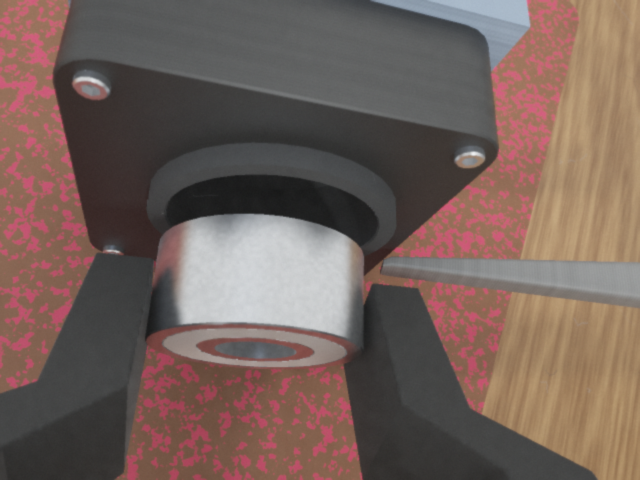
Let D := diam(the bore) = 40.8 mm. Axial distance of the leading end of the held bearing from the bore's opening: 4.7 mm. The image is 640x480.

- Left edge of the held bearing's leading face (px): (160, 249)
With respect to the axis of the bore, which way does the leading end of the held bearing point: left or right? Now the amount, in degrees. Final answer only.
0°
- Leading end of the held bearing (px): (262, 257)
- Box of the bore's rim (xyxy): [166, 175, 377, 262]
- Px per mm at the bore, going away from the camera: 2.1
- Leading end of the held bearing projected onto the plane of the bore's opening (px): (264, 235)
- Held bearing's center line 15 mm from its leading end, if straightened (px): (257, 330)
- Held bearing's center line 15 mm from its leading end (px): (257, 330)
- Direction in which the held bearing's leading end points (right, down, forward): [0.03, -0.92, 0.38]
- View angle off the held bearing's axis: 69°
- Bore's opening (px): (273, 226)
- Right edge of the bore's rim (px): (375, 234)
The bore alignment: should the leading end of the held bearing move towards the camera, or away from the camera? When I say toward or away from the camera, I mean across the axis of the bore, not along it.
Towards
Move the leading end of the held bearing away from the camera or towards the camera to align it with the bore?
Towards
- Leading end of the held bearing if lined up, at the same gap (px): (271, 248)
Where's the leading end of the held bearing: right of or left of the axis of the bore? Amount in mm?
Left, 1.6 mm
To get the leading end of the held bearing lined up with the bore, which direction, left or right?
Right
